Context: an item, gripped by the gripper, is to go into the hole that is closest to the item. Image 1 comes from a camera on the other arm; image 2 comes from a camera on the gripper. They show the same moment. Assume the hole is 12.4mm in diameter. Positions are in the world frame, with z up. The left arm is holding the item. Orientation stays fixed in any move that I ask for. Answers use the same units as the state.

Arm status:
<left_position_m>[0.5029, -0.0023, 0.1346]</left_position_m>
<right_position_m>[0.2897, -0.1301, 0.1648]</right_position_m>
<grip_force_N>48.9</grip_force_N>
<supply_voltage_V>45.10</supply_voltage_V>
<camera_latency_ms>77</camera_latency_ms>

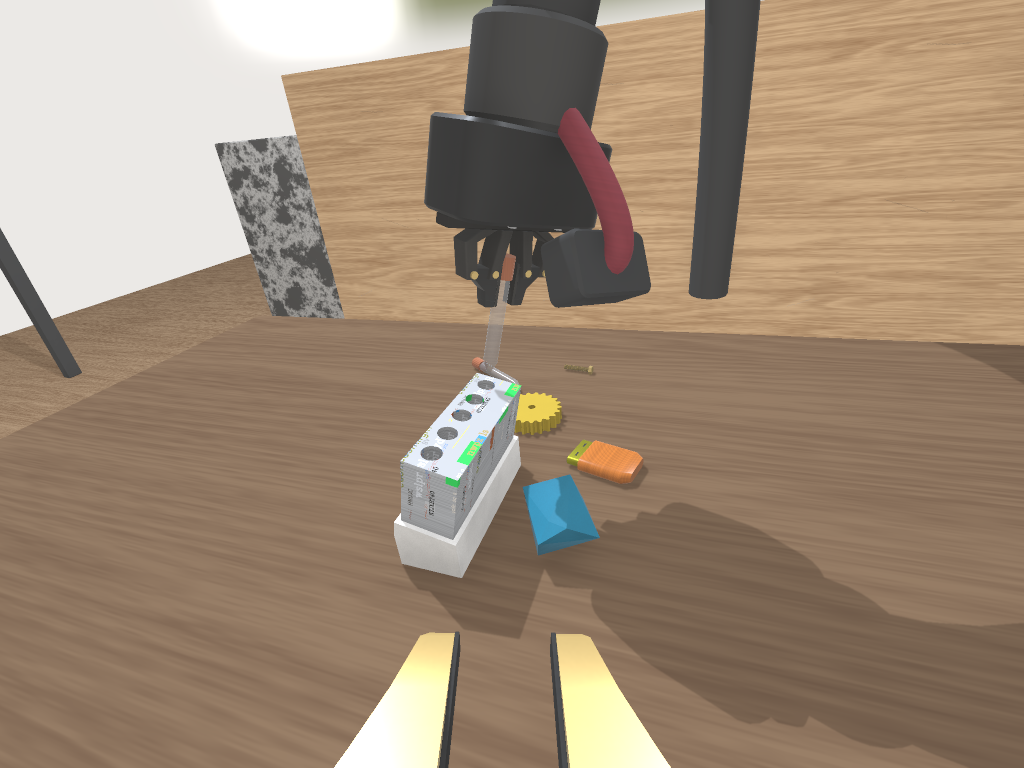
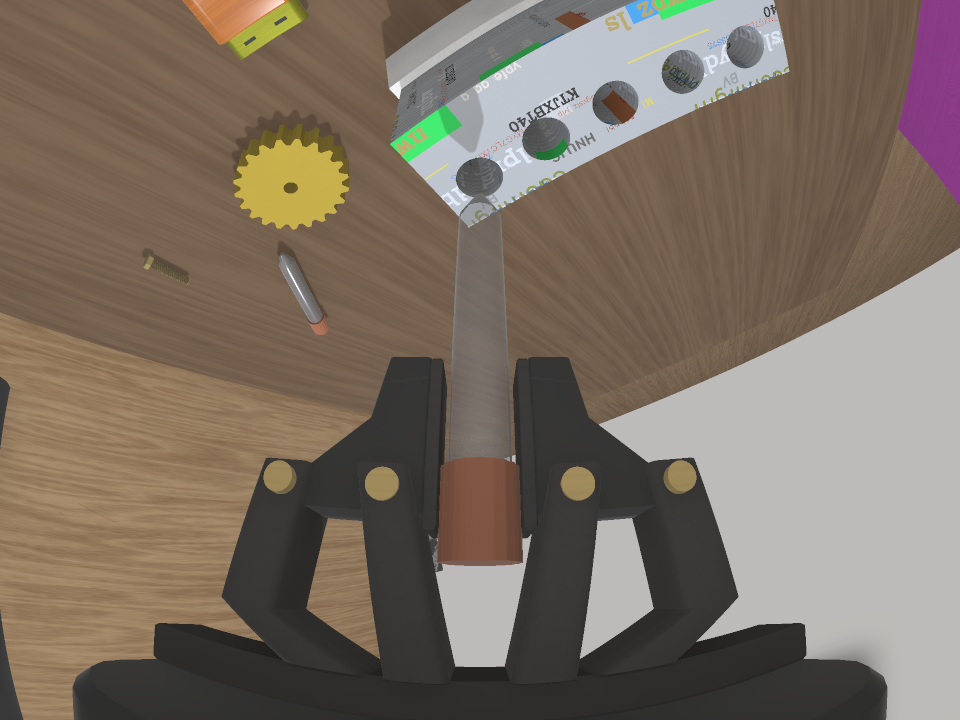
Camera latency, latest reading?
77 ms

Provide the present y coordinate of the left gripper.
-0.0023 m
